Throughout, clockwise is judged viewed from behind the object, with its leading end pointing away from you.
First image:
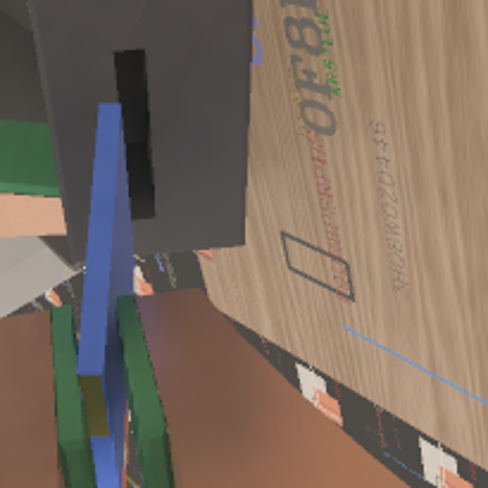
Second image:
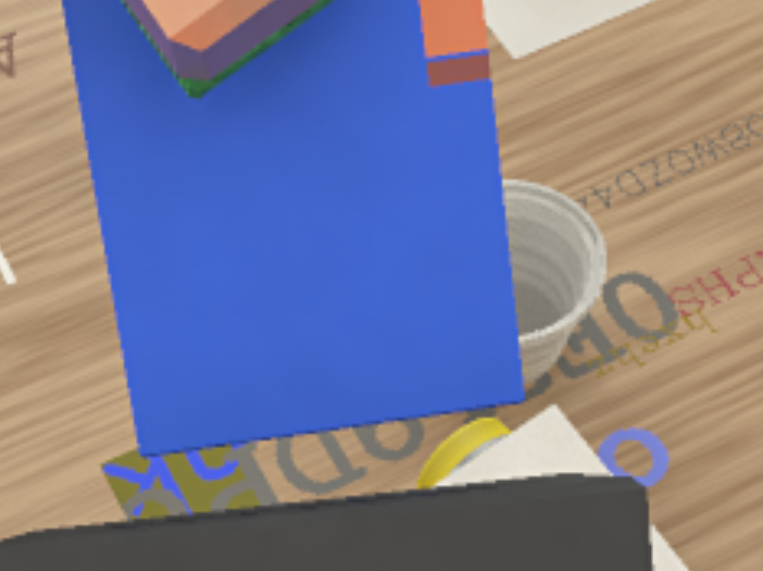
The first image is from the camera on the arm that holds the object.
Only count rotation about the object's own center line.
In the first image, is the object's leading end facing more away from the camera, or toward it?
Away
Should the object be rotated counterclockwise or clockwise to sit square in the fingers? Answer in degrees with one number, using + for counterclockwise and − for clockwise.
0
